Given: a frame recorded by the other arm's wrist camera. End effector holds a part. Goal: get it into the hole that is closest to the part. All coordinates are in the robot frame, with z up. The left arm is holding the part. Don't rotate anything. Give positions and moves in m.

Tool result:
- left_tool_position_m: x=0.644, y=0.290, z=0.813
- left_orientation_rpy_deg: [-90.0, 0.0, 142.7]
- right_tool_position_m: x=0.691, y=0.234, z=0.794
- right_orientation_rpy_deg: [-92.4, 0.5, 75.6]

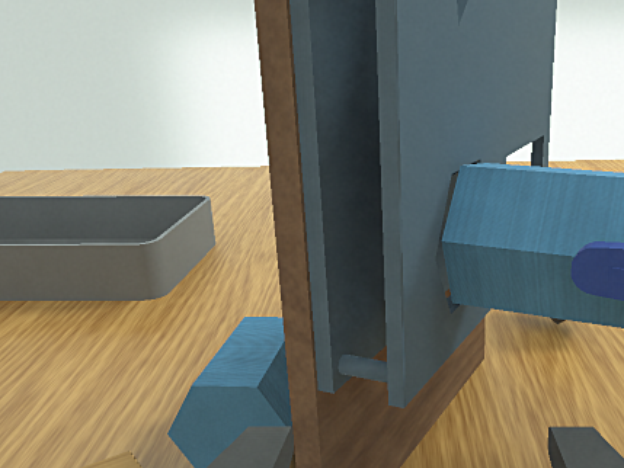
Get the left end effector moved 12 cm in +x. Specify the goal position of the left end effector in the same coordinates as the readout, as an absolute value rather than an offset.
x=0.764, y=0.290, z=0.813
